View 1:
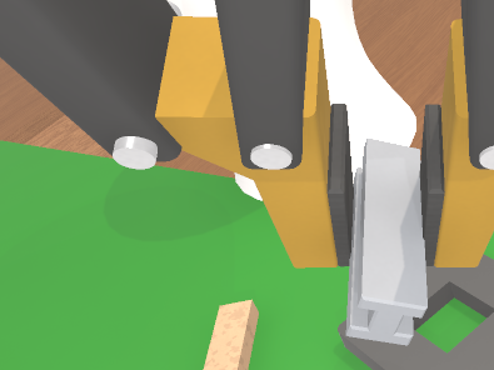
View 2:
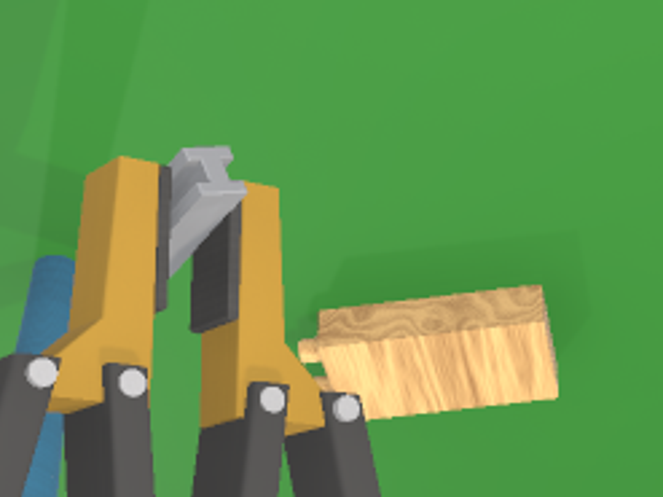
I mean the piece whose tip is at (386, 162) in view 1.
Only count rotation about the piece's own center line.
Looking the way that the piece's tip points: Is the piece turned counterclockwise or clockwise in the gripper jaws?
clockwise
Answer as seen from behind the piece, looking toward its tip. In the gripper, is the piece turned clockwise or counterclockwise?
clockwise
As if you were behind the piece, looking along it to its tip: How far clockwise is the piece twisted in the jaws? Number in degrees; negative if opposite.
15
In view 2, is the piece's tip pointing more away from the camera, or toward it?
toward
